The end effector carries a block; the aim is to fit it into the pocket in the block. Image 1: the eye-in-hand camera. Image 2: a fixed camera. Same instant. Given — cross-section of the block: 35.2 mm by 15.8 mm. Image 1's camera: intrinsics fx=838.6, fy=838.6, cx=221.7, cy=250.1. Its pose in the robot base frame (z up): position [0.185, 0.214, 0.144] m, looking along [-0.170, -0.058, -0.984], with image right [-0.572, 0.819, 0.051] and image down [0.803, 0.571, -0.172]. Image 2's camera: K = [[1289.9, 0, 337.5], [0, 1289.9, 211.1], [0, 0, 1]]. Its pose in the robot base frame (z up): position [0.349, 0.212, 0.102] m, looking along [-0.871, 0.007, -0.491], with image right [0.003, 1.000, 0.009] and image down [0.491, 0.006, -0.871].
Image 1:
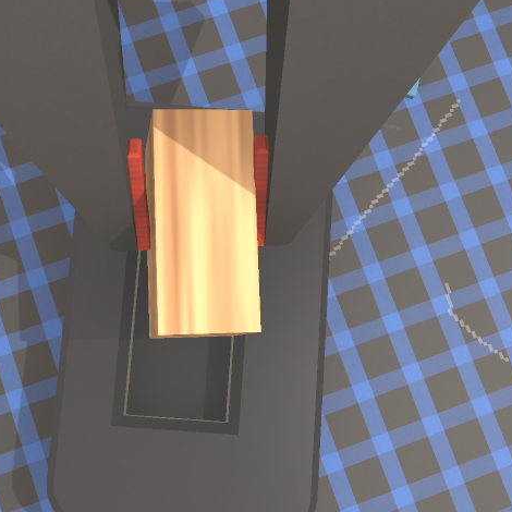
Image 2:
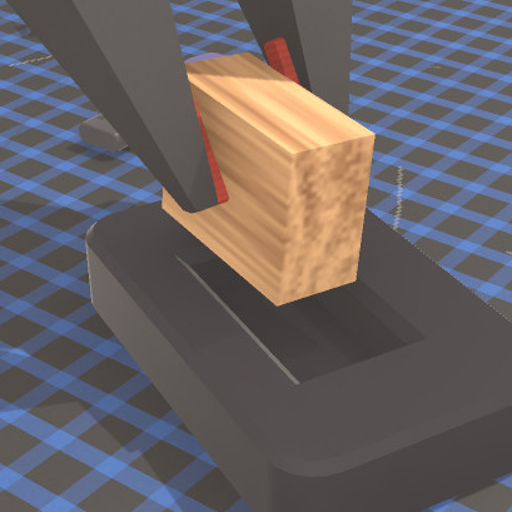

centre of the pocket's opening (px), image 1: [184, 314]
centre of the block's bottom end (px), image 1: [189, 242]
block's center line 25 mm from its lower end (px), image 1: [205, 221]
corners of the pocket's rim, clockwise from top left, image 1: [141, 209], [242, 217], [228, 423], [122, 415]
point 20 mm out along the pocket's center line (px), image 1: [184, 302]
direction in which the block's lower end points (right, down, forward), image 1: [-0.13, 0.12, 0.98]
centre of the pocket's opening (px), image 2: [294, 293]
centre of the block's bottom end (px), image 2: [255, 243]
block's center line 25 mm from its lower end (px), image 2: [267, 109]
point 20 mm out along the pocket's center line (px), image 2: [292, 185]
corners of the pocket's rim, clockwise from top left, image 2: [188, 255], [288, 227], [409, 335], [300, 373]
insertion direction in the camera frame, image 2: [-0.01, 0.87, 0.49]
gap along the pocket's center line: 2.8 mm
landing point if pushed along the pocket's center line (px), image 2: [256, 257]
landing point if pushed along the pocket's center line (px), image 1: [189, 245]
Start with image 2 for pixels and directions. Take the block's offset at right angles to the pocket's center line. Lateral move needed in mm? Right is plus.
6.2 mm
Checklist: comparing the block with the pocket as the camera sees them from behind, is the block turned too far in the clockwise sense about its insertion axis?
No
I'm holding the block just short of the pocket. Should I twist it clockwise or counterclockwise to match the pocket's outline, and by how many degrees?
Clockwise, 6 degrees.
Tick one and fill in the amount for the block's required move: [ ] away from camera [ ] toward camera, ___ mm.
Toward camera, 11.6 mm
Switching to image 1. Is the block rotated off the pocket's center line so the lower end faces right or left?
left
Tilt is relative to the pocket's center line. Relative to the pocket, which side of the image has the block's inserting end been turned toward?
Left
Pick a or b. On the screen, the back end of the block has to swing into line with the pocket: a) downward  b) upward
b
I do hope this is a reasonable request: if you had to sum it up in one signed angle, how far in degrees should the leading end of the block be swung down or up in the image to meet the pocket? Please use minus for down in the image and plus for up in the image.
-3°
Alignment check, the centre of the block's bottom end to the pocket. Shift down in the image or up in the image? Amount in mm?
down, 13.2 mm
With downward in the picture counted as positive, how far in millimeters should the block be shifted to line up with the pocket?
+13.2 mm
